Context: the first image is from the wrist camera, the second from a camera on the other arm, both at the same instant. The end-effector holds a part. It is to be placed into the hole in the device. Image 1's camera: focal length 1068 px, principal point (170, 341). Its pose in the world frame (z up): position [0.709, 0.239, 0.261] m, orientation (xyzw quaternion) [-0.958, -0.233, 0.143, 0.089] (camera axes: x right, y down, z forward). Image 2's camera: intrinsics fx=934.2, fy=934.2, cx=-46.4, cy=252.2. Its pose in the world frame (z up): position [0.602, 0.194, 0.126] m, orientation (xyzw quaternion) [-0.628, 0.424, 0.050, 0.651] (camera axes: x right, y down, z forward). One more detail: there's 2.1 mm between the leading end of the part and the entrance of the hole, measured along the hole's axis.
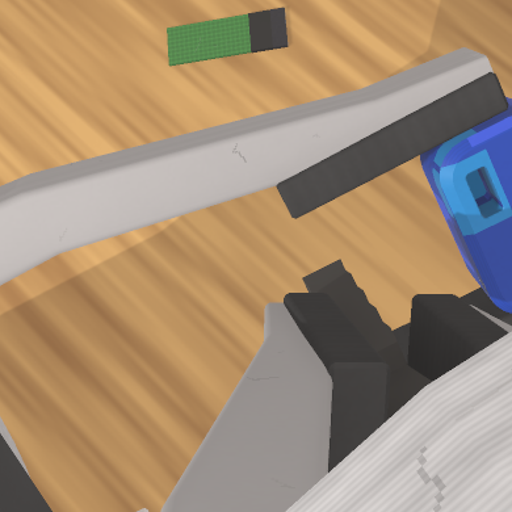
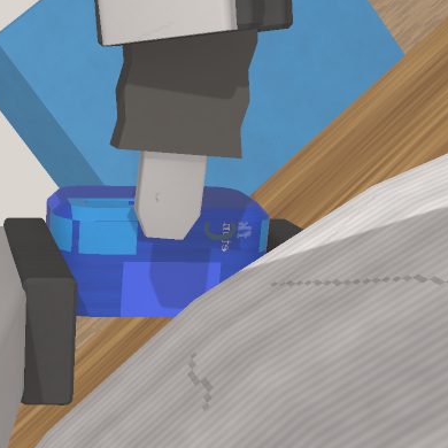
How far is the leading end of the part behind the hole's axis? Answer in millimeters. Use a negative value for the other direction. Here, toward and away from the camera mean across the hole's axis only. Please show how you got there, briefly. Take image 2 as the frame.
Image 2: tip at (163, 237), hole at (112, 202)
Image 1: tip at (323, 283), hole at (485, 192)
Let g be the gap along the axis, d the offset away from image 2's camera, and s the offset to the right in image 2
s ≈ 6.8 mm
In image 2 it looks -3.9 mm out along the axis: 0.98 g + 0.21 d - 0.01 s = -3.9
In image 1 it looks 27.0 mm across the axis (down is positive): -0.84 d + 0.54 s = 27.0
Solving: g = 2.0 mm, d = -27.8 mm
So: -27.8

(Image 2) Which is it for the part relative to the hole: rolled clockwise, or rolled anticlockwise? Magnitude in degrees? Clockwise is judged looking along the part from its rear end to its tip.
Clockwise, 1°

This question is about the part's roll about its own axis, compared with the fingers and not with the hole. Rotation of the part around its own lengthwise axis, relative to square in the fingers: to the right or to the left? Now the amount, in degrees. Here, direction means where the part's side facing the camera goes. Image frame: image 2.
Right, 28°

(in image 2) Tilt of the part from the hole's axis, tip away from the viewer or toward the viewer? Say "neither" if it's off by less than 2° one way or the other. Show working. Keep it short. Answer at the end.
If it were straight, the part would be seen about 76° from end-on
It's seen about 81° from end-on
Its rear end leans 81 - 76 = 5° away from the viewer, so its tip points toward the viewer
So: Toward

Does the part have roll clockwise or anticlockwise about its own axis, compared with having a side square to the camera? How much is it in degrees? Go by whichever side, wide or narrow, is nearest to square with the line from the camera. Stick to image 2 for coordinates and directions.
Anticlockwise, 13°
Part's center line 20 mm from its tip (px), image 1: (355, 332)
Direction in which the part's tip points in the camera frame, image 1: [-0.10, -0.40, 0.91]
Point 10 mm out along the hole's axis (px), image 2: (116, 134)
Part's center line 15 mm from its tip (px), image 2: (179, 108)
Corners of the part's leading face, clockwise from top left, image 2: (144, 234), (180, 237), (183, 239), (146, 237)
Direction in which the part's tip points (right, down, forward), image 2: [-0.08, 0.98, 0.19]
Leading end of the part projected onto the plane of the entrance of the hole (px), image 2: (162, 254)
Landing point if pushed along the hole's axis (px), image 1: (322, 278)

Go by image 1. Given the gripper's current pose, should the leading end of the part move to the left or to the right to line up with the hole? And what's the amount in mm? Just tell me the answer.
Right, 24.8 mm

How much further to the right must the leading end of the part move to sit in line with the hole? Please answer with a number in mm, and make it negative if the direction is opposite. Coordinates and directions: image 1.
24.8
